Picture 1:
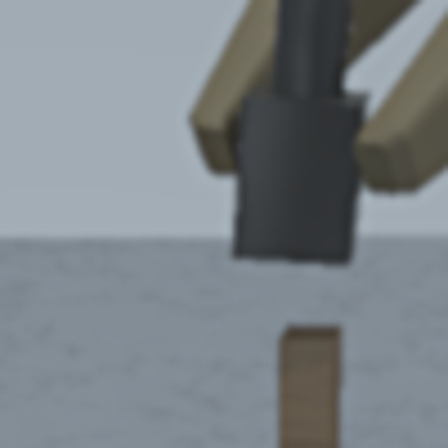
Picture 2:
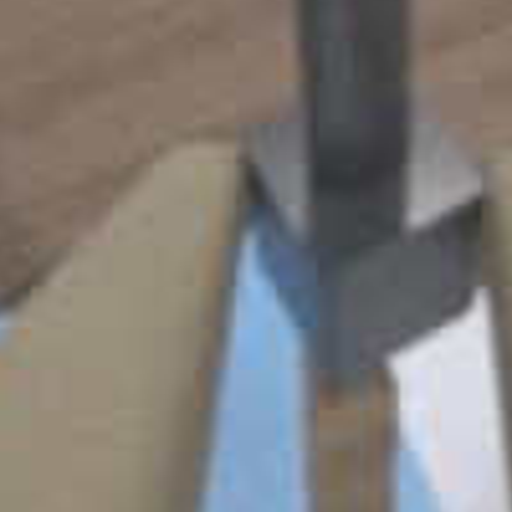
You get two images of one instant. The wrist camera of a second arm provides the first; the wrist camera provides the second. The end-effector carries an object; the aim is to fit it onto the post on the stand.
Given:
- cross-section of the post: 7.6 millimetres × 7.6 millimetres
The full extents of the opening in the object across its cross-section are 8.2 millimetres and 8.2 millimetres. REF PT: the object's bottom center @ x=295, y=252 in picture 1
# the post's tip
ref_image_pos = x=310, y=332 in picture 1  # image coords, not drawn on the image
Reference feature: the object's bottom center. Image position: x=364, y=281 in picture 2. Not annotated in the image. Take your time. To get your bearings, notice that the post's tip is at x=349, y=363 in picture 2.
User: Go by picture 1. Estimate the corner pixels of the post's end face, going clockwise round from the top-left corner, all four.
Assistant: x=289, y=323, x=342, y=325, x=332, y=341, x=277, y=338
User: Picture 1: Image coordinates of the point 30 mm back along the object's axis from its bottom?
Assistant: x=313, y=15
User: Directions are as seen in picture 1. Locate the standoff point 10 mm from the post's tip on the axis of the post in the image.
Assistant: x=311, y=259
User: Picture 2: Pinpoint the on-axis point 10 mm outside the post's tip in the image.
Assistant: x=348, y=303
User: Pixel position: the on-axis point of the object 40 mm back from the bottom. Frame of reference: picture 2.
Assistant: x=353, y=12
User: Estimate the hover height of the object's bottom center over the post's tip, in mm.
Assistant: 11.1 mm
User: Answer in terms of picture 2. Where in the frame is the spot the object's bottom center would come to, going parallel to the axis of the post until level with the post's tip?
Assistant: x=364, y=348
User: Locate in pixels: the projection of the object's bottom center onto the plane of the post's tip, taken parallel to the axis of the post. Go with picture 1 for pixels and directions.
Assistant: x=294, y=333
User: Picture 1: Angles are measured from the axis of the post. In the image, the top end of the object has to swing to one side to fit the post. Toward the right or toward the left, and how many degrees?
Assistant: Toward the left, 4°
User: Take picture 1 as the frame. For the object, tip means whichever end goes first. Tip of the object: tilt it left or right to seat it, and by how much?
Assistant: Right by 4°
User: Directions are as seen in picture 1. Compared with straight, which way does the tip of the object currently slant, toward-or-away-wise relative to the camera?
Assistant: Toward the camera
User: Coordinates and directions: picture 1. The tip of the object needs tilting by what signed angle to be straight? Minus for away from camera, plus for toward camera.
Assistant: -4°
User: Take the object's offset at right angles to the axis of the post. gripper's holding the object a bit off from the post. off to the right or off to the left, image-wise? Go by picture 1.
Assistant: to the left
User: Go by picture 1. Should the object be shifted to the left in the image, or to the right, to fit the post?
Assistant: It should be shifted to the right.
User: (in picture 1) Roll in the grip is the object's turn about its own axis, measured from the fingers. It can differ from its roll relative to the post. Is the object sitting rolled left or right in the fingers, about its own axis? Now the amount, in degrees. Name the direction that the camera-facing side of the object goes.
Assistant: Right, 31 deg
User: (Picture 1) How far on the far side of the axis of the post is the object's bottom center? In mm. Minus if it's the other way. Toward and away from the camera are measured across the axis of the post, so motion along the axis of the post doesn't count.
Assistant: -0.5
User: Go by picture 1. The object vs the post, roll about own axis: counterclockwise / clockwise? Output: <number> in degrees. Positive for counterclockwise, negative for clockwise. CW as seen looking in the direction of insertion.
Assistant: 7
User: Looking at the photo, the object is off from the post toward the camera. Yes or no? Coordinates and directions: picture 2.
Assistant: No
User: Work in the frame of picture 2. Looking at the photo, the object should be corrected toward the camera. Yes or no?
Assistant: Yes
